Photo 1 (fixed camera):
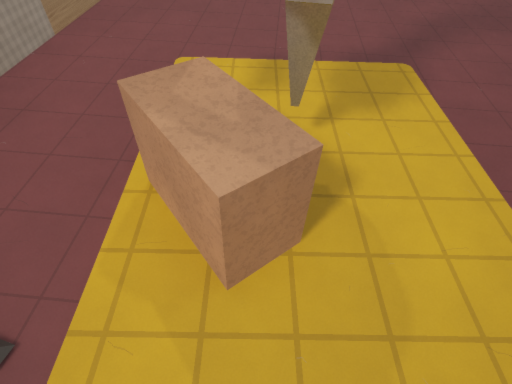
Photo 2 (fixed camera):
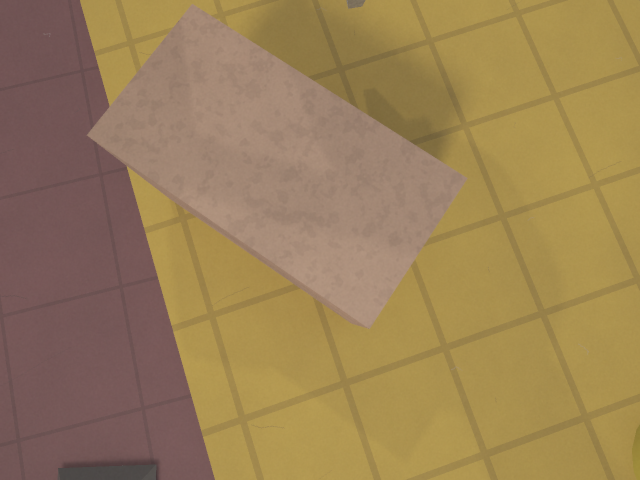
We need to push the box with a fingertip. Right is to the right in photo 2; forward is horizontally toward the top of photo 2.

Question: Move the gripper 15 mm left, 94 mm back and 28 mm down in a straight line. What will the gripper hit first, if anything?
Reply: The box
